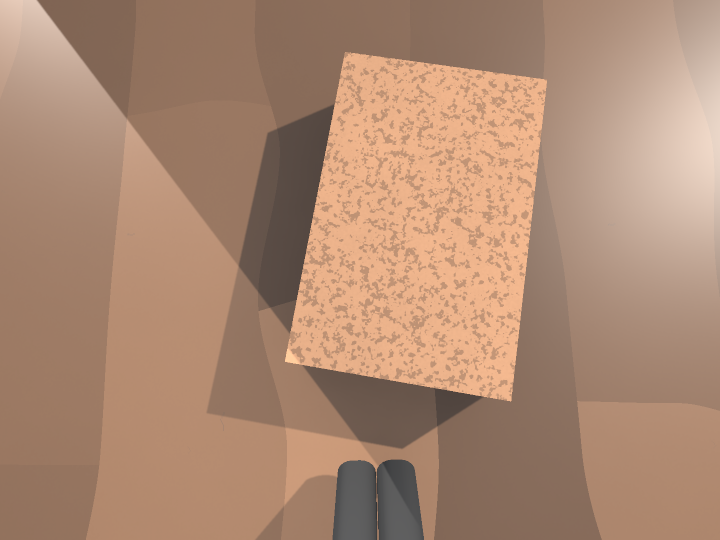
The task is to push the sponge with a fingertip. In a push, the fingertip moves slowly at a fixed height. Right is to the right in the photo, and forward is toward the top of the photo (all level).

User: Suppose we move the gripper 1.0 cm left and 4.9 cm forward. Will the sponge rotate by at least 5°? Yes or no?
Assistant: Yes
